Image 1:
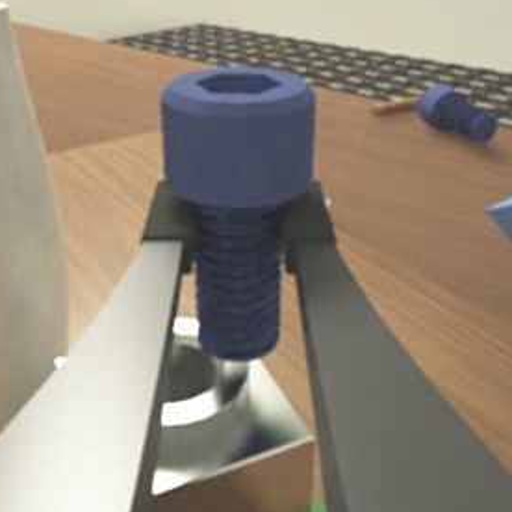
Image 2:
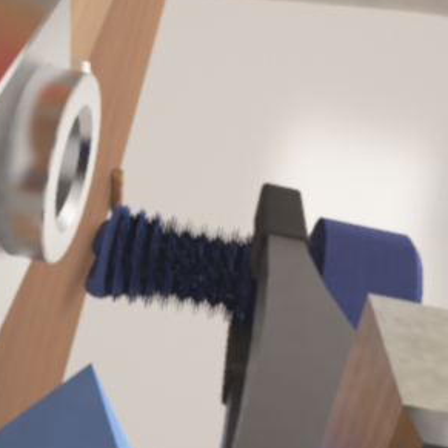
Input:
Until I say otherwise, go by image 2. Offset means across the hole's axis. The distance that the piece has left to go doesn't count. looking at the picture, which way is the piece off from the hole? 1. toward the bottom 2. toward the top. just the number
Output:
1

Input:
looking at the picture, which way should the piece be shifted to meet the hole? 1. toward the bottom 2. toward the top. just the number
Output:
2

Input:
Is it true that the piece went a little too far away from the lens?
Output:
Yes

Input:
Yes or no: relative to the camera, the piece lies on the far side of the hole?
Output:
Yes
